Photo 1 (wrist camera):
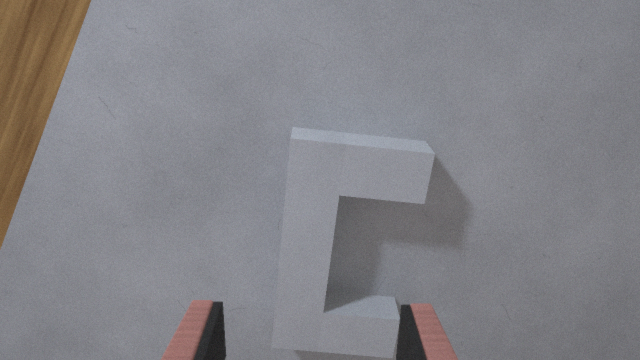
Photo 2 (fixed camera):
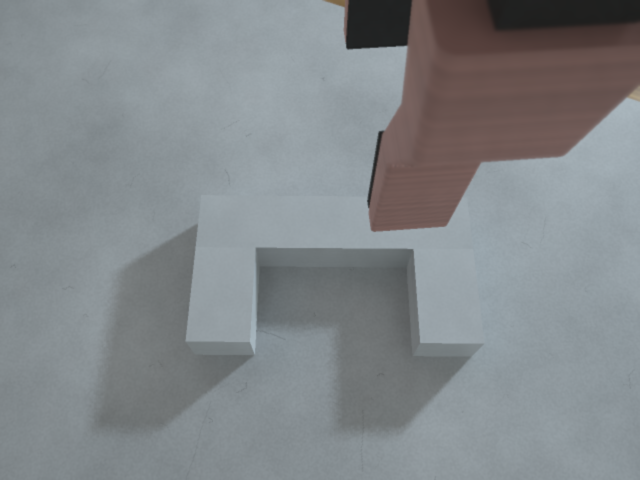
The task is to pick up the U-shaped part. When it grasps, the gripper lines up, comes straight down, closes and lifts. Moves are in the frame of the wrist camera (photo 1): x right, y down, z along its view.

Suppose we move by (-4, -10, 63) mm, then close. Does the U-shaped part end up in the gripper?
Yes
